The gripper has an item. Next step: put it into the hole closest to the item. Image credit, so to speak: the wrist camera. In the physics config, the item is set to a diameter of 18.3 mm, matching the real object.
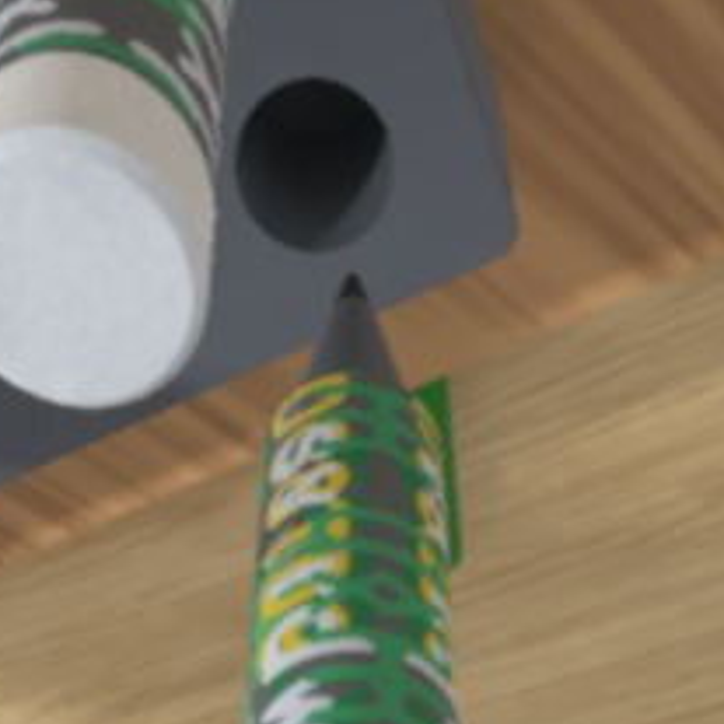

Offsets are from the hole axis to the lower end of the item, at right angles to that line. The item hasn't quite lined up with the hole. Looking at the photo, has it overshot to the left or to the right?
It has overshot to the right.

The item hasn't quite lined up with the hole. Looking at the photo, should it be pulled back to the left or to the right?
It should be pulled back to the left.

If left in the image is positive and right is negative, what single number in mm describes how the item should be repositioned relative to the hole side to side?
+4.4 mm

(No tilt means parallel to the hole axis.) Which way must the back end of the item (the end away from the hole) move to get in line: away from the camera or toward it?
Away from the camera

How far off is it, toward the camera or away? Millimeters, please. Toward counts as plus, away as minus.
-3.7 mm

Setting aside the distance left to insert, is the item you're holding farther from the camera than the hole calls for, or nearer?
Farther

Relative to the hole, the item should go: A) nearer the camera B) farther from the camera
A
